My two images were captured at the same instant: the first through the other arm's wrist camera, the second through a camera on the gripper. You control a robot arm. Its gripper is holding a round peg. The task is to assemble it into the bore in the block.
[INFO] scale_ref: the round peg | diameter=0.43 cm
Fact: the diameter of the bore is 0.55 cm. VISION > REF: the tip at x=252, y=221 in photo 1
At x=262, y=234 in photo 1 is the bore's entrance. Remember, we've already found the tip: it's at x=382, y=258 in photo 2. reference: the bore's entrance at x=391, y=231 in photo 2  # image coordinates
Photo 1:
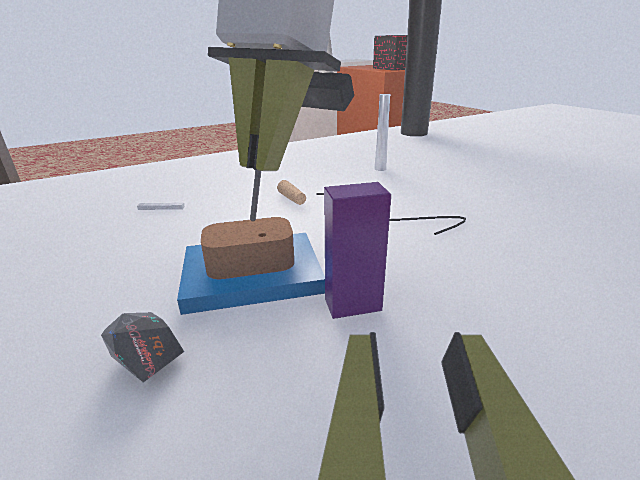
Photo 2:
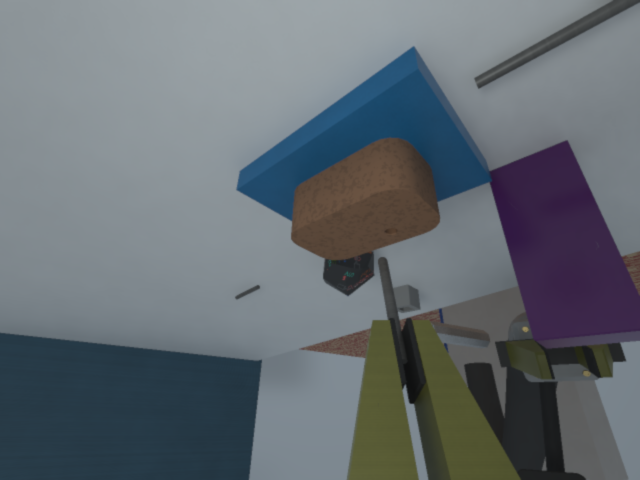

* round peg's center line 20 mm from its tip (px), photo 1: x=255, y=193
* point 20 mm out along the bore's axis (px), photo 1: x=259, y=209
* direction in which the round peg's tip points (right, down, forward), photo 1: [-0.15, 0.96, 0.24]
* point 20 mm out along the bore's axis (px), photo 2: x=395, y=272
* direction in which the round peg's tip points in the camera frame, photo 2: [0.00, -0.70, 0.71]
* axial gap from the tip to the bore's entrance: 11 mm
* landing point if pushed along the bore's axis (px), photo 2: x=380, y=235
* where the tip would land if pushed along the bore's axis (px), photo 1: x=254, y=235

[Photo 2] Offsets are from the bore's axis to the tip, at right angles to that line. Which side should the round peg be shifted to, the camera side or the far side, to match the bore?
The camera side, 3 mm.

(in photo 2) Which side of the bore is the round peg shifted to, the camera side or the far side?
The far side, 3 mm.

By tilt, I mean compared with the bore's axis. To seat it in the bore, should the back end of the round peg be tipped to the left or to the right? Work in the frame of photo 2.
left

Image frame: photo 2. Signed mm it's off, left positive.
5 mm

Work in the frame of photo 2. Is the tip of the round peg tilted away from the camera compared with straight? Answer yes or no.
yes

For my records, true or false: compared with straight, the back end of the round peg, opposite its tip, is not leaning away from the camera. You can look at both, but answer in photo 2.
True

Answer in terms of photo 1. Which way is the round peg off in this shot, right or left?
It's off to the left.

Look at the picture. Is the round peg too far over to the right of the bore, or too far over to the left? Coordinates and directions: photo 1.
left

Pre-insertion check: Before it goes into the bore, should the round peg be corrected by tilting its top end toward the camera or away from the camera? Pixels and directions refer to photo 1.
Its top end should be tilted 12° toward the camera.
